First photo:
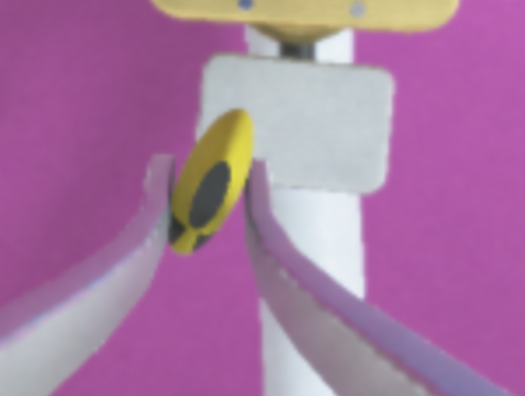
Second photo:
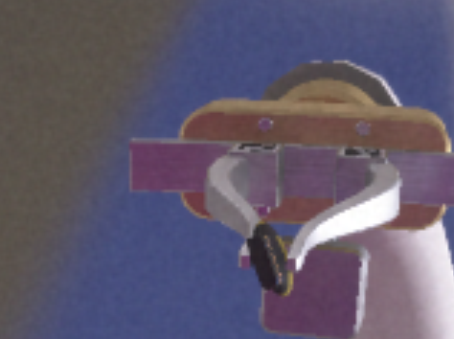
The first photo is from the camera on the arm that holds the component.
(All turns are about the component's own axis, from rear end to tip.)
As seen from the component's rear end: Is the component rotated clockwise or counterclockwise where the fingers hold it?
Clockwise

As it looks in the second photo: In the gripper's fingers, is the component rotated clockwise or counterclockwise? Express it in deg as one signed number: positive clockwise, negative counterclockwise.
-22.1

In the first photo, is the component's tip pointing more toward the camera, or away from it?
Away
